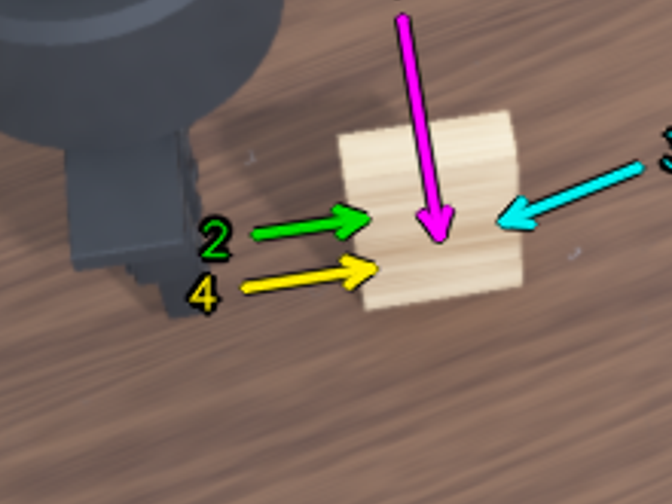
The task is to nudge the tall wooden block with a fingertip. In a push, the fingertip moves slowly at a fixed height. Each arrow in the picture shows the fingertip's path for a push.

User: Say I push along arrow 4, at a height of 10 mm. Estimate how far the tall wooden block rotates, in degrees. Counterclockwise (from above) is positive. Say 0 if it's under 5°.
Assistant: 0
